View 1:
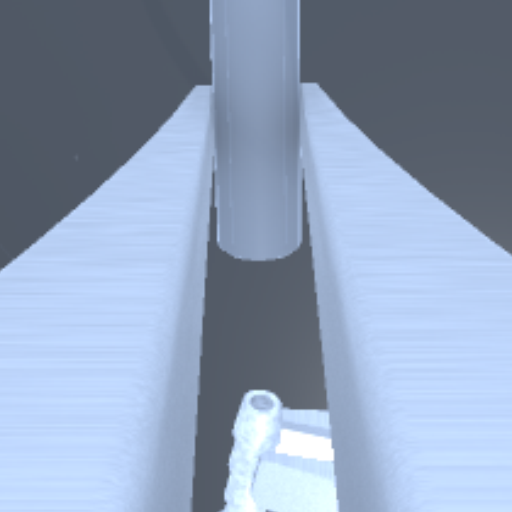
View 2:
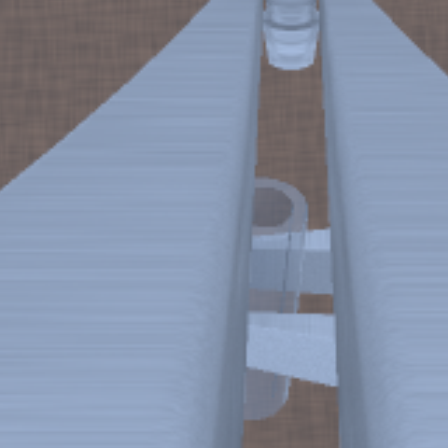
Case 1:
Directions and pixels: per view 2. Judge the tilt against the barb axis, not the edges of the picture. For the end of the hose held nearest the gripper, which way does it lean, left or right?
left
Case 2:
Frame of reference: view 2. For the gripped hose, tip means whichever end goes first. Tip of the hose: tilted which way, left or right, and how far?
4° to the right
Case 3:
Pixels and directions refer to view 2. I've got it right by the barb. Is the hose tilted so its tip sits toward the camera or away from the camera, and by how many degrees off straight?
Tip toward the camera, 8°
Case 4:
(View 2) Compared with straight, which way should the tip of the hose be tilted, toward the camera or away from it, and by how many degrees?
Away from the camera, 8°
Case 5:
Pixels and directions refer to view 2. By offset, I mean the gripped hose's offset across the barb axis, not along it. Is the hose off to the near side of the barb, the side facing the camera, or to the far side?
far
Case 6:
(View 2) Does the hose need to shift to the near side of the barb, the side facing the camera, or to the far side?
near
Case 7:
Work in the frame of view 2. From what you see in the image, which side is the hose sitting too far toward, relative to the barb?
The left
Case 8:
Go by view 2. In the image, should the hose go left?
No
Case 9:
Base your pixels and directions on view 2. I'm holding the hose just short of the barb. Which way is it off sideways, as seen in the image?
Left.
